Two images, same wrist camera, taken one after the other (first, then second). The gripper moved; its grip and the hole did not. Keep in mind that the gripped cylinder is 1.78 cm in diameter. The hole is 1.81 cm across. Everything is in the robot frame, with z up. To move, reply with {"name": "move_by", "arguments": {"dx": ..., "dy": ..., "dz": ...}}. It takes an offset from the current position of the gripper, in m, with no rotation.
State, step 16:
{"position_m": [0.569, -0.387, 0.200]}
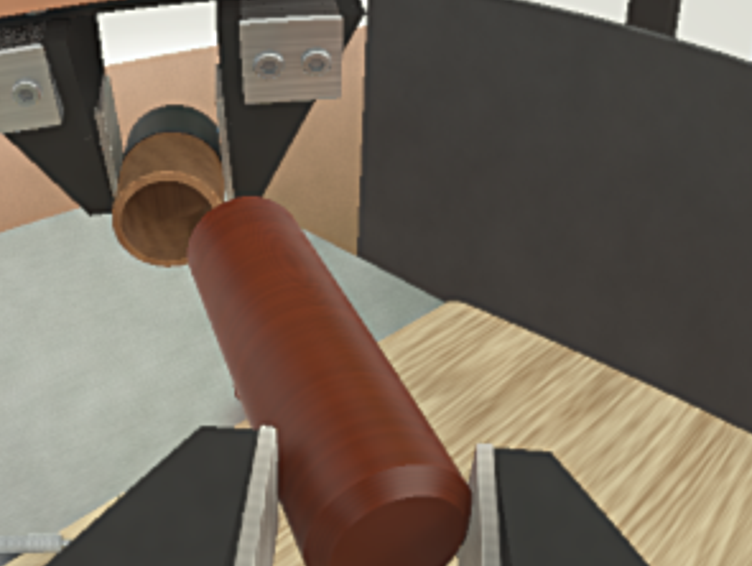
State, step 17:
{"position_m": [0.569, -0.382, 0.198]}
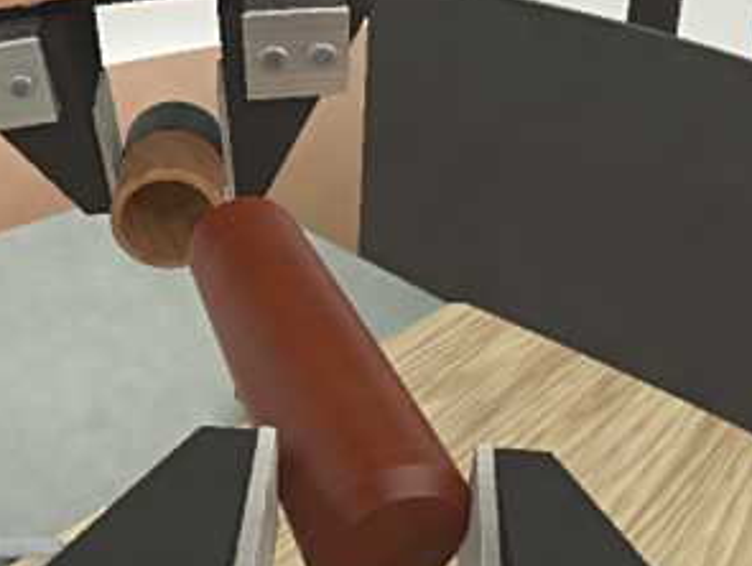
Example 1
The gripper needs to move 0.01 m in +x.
{"name": "move_by", "arguments": {"dx": 0.010, "dy": 0.000, "dz": 0.000}}
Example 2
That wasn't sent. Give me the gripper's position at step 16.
[0.569, -0.387, 0.200]
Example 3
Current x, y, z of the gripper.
[0.569, -0.382, 0.198]
